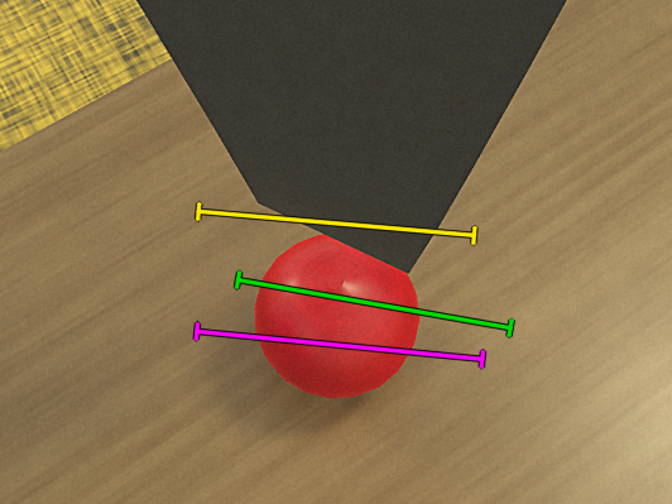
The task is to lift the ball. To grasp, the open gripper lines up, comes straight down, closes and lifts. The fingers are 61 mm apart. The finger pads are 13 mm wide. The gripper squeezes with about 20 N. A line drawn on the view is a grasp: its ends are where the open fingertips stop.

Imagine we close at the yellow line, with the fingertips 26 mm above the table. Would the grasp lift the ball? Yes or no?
No
